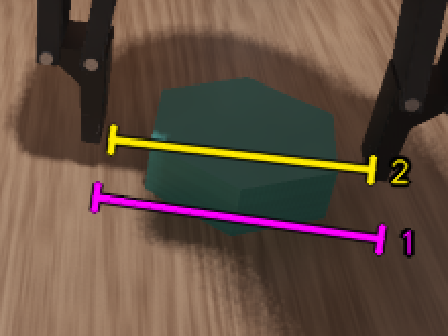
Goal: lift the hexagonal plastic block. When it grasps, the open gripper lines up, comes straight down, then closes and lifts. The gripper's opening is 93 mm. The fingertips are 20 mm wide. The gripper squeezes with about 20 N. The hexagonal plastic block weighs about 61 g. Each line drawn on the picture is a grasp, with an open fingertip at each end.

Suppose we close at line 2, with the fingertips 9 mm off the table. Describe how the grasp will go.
It's held firmly, and lifts cleanly.
